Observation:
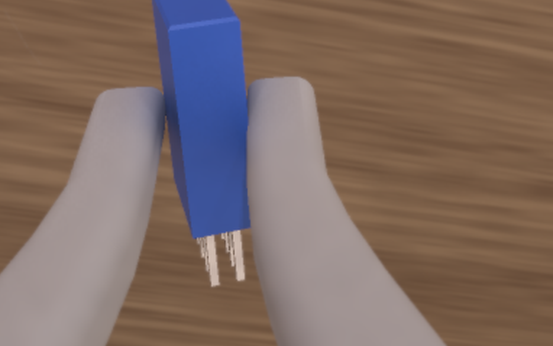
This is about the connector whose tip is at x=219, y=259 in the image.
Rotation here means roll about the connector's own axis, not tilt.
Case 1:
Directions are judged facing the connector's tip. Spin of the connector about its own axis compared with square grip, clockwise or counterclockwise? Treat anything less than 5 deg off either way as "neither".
clockwise

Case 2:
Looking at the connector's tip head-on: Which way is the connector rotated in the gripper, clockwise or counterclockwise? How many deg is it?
clockwise, 13 deg
